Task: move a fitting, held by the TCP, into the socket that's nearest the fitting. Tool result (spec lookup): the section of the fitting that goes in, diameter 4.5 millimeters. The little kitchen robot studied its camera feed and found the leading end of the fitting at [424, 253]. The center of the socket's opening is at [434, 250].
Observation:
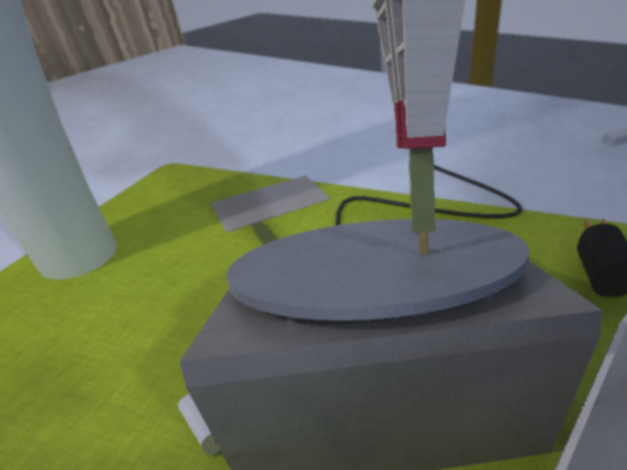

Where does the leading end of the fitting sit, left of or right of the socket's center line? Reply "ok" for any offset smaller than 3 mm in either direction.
left

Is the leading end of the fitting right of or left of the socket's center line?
left

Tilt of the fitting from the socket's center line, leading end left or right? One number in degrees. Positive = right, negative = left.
-1

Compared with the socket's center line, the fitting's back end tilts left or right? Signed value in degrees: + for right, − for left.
1

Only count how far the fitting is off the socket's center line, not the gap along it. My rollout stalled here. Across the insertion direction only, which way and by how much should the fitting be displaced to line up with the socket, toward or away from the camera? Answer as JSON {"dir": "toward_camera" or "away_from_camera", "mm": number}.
{"dir": "away_from_camera", "mm": 7}

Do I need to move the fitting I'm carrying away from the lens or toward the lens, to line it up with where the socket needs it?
I need to move it away from the lens.
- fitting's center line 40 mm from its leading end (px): [421, 166]
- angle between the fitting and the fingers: 2°
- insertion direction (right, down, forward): [0.08, 0.95, 0.30]
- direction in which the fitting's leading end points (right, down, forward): [0.06, 0.96, 0.27]
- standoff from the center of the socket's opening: 1 mm
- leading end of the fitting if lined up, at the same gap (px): [434, 248]
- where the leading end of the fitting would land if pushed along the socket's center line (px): [424, 255]
